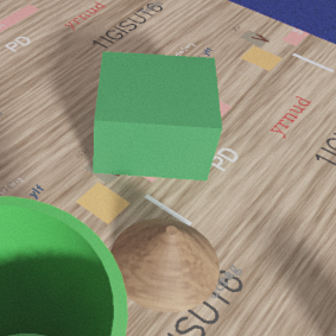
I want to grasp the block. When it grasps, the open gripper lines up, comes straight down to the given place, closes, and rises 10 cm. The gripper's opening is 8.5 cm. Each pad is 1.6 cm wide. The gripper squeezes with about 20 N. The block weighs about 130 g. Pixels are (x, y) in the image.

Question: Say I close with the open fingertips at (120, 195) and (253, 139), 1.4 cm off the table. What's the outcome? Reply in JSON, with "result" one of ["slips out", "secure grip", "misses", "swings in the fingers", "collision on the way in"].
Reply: {"result": "slips out"}
